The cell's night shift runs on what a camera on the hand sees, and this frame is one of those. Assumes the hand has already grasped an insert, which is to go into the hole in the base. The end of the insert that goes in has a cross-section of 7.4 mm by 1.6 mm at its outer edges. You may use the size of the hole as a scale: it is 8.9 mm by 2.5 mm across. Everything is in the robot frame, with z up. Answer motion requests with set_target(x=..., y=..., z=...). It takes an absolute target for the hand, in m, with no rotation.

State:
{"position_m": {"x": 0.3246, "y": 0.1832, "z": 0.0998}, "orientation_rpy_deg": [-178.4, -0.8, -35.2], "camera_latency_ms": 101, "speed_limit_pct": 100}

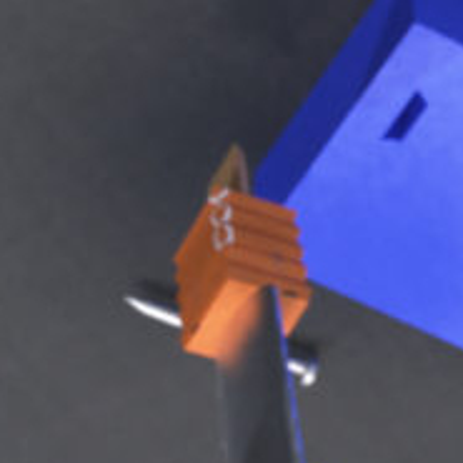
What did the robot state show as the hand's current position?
{"x": 0.3246, "y": 0.1832, "z": 0.0998}
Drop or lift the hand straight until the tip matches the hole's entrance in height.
set_target(x=0.3246, y=0.1832, z=0.0944)
